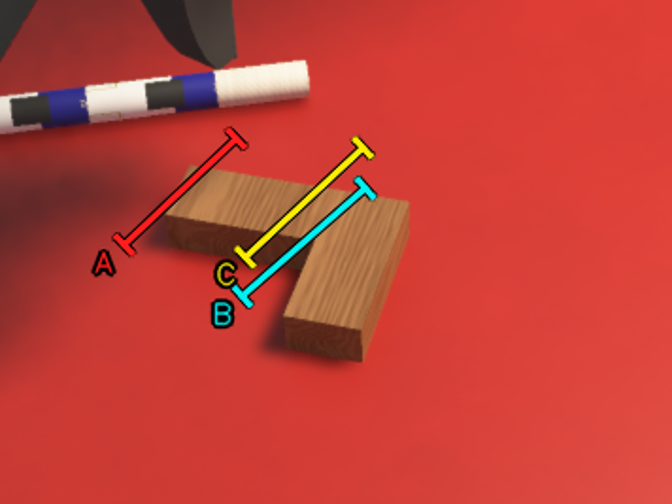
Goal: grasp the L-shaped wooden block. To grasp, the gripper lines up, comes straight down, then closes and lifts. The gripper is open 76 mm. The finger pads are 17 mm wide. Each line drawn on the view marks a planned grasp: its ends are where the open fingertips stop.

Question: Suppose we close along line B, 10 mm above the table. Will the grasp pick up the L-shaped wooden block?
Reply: Yes.
